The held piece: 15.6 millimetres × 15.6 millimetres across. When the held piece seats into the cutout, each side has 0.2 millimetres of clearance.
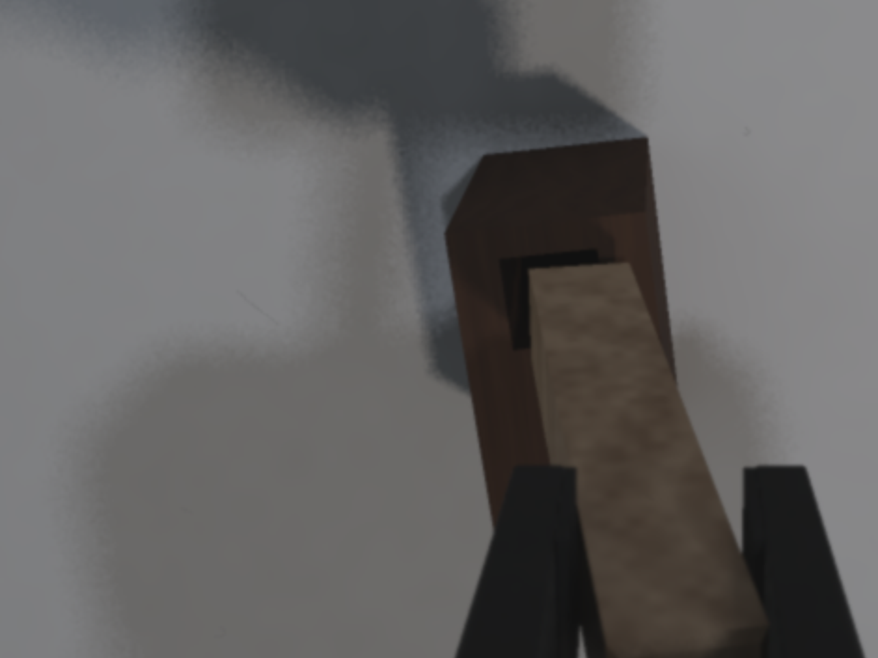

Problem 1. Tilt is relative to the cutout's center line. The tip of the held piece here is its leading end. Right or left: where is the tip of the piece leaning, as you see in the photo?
left
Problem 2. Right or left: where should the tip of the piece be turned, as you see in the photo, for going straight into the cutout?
right
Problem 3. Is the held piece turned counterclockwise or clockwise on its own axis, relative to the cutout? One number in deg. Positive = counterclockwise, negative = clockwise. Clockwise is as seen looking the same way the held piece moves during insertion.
-6
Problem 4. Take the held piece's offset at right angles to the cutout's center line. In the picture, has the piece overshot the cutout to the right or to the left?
It has overshot to the right.
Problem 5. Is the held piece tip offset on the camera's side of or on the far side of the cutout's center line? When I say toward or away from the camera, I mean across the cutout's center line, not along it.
camera's side
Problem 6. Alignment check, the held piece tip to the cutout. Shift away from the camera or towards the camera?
away
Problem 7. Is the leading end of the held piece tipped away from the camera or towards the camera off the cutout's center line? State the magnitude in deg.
towards, 2°
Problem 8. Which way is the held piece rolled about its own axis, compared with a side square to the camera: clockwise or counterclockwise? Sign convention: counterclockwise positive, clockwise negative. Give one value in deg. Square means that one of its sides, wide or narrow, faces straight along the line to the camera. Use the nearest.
-13
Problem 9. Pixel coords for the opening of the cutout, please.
(554, 299)
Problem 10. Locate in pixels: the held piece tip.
(579, 308)
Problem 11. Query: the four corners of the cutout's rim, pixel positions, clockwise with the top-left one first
(498, 258), (597, 248), (609, 340), (512, 350)
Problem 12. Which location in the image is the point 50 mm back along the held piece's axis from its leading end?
(627, 482)
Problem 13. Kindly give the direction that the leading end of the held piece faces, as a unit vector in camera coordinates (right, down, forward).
[-0.17, -0.34, 0.92]
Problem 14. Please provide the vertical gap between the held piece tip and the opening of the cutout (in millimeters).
6 mm
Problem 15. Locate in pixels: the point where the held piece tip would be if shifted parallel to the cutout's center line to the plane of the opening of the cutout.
(581, 294)
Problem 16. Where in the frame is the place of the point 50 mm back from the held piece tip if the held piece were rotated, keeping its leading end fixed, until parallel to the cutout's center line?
(554, 460)
